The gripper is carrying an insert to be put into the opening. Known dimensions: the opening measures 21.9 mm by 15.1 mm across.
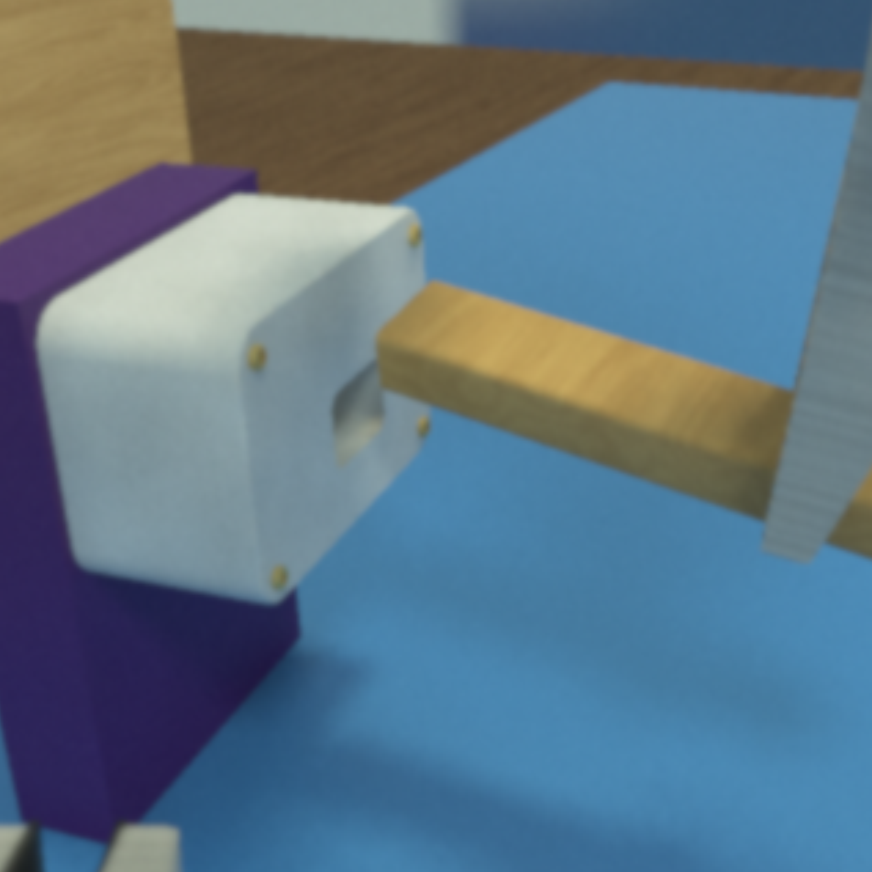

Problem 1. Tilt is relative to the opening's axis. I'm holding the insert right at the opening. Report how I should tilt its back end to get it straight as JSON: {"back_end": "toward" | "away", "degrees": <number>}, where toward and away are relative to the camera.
{"back_end": "away", "degrees": 7.1}
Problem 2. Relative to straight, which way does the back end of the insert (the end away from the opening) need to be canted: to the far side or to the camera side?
Far side
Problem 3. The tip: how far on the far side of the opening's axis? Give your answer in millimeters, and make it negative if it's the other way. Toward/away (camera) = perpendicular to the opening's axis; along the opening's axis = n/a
-8.3
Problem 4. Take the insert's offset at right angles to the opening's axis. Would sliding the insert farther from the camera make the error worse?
No
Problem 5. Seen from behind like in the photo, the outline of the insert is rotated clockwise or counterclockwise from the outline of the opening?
counterclockwise
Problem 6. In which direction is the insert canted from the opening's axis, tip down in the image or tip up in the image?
up
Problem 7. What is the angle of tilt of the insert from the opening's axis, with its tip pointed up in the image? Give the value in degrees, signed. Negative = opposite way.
10.3
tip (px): (408, 334)
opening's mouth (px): (359, 412)
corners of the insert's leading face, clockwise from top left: (373, 334), (436, 276), (441, 334), (381, 393)
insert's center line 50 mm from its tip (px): (665, 418)
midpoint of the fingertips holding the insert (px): (794, 494)
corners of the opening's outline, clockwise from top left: (330, 397), (381, 352), (385, 425), (336, 474)
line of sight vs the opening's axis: 66.1°
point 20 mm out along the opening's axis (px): (460, 426)
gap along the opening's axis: 11.4 mm
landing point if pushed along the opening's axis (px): (350, 327)
